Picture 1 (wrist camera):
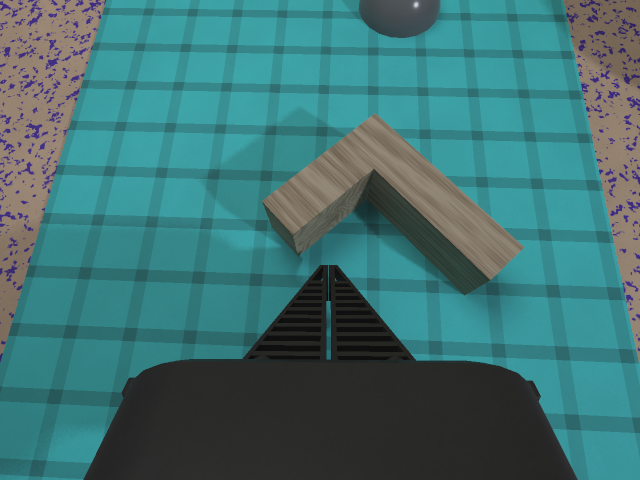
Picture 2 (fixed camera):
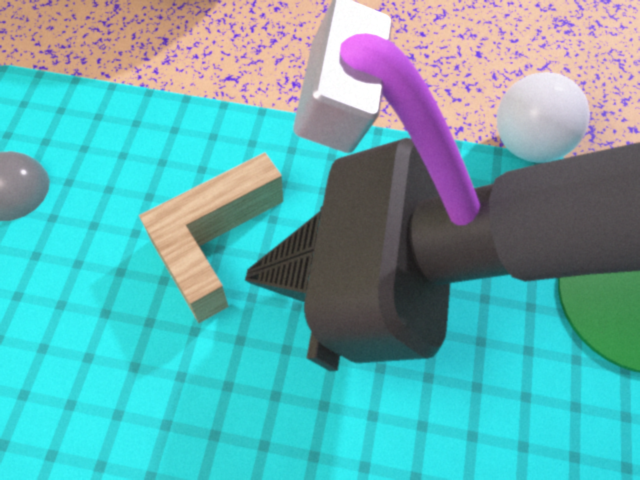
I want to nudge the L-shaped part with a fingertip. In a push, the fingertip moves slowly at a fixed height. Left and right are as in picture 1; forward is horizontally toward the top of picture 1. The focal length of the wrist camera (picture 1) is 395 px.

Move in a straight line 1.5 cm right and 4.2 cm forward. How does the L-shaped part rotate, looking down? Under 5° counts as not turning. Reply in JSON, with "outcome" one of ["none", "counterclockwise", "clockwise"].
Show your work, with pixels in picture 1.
The push goes from (328, 269) to (359, 182).
In picture 1, it goes mostly up.
The center of mass is at (384, 203).
The push's line passes left of the center of mass.
Pushing up, left of the center of mass, turns it clockwise.
Answer: {"outcome": "clockwise"}
